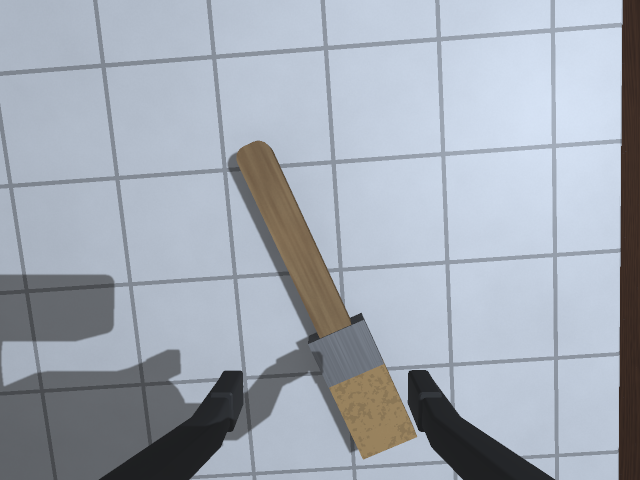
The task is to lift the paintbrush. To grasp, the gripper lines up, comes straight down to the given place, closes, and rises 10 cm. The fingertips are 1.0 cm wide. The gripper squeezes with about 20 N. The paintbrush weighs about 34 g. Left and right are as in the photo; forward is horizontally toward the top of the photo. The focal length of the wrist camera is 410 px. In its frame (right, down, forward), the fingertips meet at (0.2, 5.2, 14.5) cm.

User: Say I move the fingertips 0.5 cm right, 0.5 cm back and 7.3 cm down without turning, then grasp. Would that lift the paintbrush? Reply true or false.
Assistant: true

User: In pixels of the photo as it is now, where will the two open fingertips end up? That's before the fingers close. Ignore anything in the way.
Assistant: (280, 332) and (389, 332)

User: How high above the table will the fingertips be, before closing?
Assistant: 0.7 cm

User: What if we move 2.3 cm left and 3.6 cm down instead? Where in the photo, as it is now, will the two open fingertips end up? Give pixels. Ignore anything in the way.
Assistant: (207, 349) and (339, 349)

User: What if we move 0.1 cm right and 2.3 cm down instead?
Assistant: (255, 361) and (397, 361)

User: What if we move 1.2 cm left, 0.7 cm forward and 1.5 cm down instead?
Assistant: (220, 351) and (369, 350)

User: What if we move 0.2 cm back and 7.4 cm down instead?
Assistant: (270, 326) and (379, 326)
